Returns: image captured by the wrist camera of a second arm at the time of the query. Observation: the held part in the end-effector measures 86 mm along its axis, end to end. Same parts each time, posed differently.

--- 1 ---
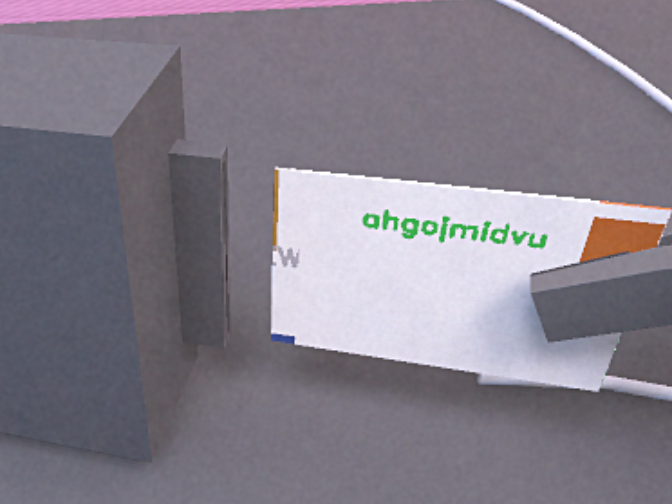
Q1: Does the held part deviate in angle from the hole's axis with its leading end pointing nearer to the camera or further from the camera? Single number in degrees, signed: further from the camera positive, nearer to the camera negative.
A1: 0
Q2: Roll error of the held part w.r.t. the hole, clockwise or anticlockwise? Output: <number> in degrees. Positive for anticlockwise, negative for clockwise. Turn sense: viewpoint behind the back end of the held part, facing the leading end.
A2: 0
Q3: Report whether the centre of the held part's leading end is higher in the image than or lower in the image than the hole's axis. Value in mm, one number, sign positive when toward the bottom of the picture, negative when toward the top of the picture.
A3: 0.0
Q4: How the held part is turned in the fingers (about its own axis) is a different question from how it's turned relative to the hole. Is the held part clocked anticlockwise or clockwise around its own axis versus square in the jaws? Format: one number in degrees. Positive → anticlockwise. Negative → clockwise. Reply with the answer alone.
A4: 0
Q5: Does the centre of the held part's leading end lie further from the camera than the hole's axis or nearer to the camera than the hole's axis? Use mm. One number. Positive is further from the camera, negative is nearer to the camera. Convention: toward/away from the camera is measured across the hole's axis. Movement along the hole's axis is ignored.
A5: 0.0
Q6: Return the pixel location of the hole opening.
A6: x=226, y=255

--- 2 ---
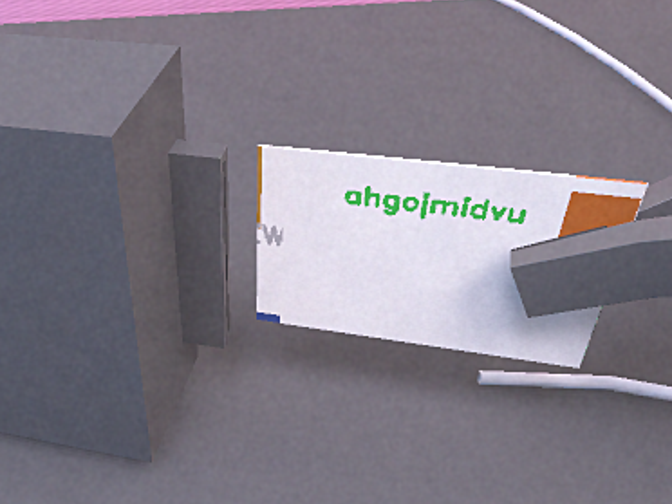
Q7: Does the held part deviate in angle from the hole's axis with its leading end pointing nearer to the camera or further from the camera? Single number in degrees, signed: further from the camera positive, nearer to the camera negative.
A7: 0
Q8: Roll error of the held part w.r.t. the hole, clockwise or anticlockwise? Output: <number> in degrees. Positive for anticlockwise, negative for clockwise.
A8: 0
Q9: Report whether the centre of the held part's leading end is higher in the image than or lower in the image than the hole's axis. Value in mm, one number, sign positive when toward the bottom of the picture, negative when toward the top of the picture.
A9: -5.1
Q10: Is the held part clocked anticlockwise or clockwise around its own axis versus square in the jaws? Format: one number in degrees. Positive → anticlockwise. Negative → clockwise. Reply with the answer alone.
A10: 0
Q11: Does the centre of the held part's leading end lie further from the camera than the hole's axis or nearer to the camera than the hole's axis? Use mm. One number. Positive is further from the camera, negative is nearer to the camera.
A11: 1.8
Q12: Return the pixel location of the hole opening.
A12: x=226, y=255

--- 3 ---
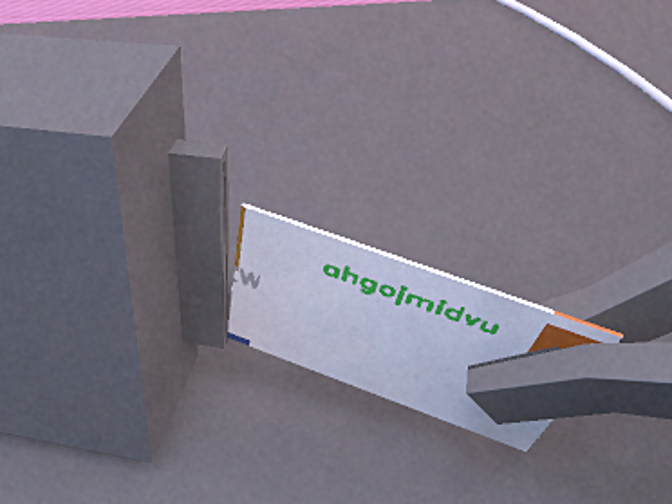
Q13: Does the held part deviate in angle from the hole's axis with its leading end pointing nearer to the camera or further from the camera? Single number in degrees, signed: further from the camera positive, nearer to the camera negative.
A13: -1
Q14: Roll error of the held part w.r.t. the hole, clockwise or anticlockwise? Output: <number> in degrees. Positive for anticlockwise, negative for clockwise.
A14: 13
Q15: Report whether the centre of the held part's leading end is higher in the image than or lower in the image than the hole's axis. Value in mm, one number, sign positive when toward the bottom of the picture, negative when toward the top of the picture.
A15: 5.5
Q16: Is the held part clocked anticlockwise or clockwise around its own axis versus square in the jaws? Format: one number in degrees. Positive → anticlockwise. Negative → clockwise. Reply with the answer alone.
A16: -2
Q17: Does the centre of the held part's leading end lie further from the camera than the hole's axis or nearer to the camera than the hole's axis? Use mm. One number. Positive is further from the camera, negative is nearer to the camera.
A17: -5.6
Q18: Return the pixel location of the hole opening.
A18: x=226, y=255
